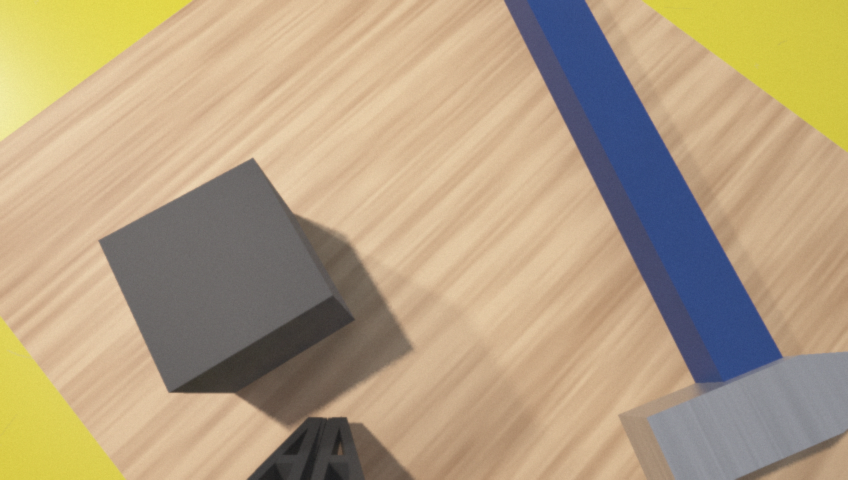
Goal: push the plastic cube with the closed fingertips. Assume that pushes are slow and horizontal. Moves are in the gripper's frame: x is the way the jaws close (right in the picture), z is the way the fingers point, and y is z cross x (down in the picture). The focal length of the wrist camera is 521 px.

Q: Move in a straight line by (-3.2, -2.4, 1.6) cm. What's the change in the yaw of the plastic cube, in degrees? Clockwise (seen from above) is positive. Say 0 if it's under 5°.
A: 26
